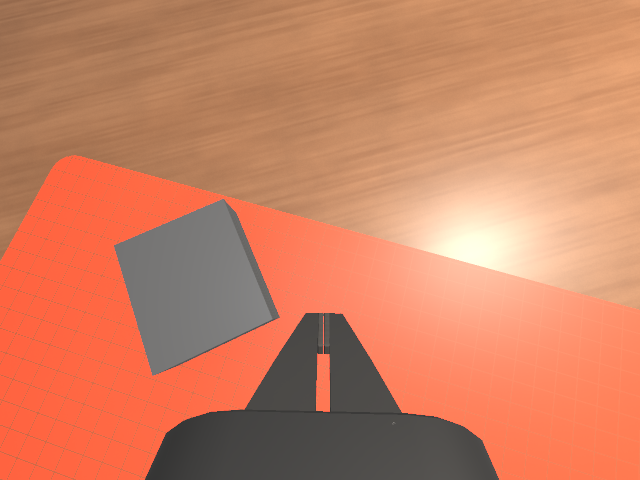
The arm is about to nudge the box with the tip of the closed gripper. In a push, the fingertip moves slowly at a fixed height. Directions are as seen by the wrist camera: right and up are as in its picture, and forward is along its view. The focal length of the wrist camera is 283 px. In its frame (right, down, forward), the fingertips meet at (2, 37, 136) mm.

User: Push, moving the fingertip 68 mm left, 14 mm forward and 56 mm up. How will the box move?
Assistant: It slides, and turns counterclockwise by about 50° (seen from above).

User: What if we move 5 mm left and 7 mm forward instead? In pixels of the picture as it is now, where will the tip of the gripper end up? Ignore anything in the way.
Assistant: (314, 312)
